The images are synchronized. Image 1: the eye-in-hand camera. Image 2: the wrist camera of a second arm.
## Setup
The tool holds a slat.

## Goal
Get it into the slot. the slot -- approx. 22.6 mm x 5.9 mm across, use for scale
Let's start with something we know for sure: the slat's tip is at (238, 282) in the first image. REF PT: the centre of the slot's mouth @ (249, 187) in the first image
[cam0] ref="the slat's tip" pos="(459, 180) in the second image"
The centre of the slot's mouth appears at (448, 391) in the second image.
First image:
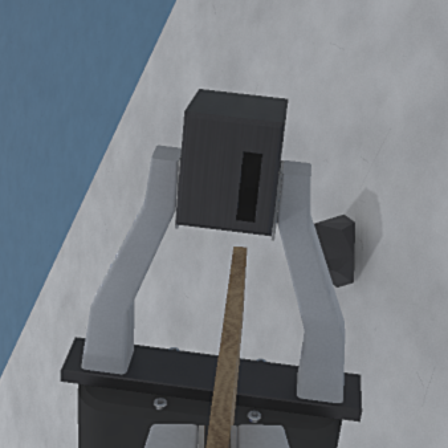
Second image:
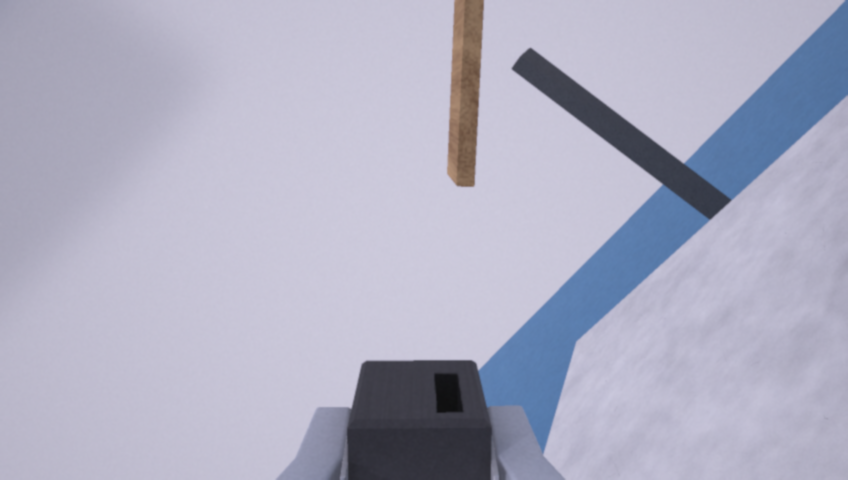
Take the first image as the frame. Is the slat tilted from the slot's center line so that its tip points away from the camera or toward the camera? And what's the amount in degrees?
toward, 1.2°
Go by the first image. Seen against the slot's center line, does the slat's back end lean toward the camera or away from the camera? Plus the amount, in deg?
away, 1.2°
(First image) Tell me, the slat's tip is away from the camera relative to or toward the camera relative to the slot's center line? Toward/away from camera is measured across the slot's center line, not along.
away
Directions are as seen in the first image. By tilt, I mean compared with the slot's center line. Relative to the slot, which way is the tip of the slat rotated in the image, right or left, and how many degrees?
Left, 2.3 degrees
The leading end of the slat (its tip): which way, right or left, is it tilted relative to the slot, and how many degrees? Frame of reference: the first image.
Left, 2.3°
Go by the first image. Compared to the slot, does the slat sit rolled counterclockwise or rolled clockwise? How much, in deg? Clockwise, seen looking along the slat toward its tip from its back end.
counterclockwise, 2.7°
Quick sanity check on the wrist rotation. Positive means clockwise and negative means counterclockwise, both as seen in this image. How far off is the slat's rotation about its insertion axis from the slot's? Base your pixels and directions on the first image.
-2.7°
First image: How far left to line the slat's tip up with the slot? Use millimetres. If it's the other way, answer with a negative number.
+2.8
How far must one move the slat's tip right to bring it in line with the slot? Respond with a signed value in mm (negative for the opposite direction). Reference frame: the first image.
-2.8
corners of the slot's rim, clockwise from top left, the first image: (243, 151), (262, 154), (254, 222), (236, 220)
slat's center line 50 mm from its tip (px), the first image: (226, 387)
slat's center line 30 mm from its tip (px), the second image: (466, 30)
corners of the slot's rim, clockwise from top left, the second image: (434, 372), (457, 372), (463, 412), (437, 412)
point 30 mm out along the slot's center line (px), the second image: (448, 267)
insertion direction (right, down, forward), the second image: [0.00, 0.98, 0.19]
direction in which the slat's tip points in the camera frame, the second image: [-0.04, 0.98, 0.21]
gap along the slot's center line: 50.9 mm
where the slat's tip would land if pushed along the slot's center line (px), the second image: (458, 408)
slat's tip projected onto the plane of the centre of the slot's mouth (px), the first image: (251, 217)
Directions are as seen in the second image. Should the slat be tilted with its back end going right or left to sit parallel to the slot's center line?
left
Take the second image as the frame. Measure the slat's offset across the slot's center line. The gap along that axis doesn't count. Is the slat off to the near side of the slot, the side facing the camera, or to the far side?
near
